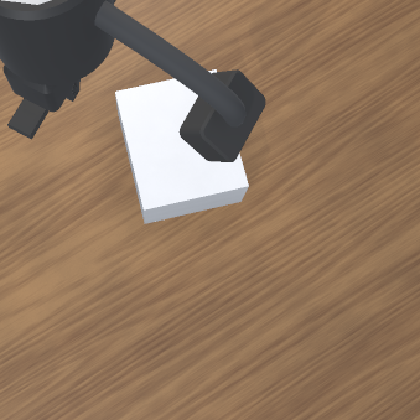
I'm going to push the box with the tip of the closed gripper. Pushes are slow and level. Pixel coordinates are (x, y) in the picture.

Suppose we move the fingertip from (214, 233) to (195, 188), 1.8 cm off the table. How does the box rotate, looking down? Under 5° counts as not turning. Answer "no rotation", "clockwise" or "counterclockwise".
no rotation
